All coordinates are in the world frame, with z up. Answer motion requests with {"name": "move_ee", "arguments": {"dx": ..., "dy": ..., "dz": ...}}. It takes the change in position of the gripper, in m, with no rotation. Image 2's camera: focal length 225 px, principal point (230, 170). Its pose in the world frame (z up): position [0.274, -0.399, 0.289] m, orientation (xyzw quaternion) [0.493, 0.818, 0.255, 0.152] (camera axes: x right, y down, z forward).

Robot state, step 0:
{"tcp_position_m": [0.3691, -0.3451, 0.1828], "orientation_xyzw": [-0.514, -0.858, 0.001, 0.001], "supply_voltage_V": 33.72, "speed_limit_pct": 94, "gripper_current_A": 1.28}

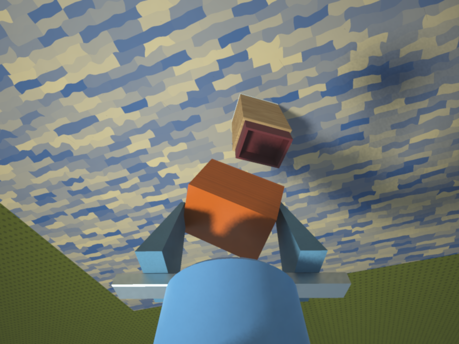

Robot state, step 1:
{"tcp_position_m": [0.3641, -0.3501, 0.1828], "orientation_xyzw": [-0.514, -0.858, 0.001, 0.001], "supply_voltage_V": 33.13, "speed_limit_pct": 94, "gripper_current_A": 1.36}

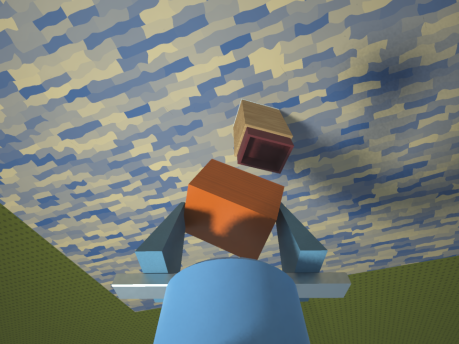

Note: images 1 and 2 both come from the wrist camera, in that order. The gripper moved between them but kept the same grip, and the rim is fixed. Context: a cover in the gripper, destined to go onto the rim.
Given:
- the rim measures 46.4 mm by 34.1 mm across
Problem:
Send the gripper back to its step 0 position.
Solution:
{"name": "move_ee", "arguments": {"dx": 0.0050, "dy": 0.0050, "dz": 0.0000}}

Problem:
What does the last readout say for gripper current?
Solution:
1.36 A
